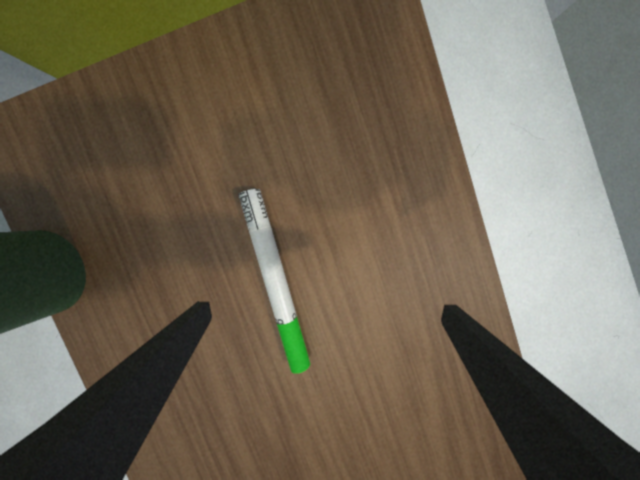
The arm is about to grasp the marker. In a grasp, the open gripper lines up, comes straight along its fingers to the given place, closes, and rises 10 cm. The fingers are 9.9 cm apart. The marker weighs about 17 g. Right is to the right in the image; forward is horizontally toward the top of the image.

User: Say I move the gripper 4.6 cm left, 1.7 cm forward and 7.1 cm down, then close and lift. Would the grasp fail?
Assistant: Yes

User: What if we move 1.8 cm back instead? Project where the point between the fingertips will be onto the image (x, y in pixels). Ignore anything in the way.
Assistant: [325, 350]

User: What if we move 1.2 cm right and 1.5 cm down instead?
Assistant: [350, 298]

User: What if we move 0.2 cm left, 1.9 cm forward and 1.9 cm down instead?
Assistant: [320, 258]

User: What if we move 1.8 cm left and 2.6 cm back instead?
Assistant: [283, 366]
